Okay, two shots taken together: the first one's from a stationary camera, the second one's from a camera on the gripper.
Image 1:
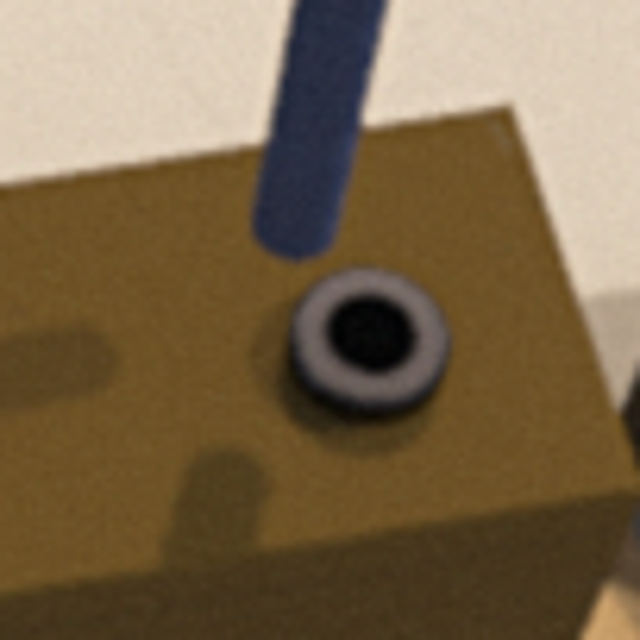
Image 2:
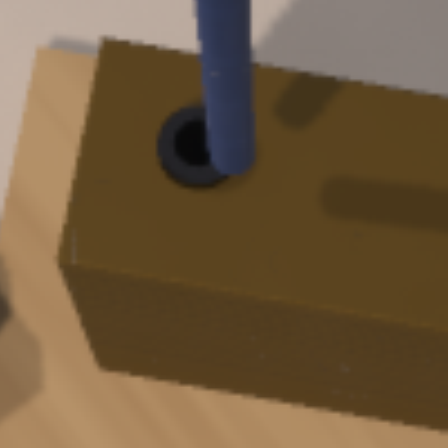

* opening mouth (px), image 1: [371, 333]
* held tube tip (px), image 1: [293, 224]
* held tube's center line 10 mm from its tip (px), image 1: [313, 131]
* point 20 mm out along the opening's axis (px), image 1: [417, 155]
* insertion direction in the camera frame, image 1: [0.00, 0.56, 0.83]
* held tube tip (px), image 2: [232, 153]
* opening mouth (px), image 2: [198, 143]
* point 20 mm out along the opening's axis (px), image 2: [190, 83]
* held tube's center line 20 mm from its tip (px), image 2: [228, 92]
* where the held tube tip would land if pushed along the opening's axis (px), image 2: [234, 177]
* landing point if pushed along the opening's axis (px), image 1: [277, 299]
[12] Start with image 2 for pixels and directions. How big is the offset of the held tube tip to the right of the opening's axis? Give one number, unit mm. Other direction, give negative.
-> 4
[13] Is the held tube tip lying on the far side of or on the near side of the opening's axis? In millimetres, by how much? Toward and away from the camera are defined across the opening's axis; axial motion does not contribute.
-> 4 mm to the near side
